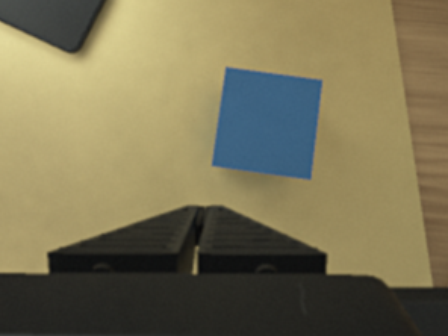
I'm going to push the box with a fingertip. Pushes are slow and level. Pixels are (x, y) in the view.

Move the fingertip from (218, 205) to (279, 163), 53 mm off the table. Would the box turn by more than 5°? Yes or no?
Yes
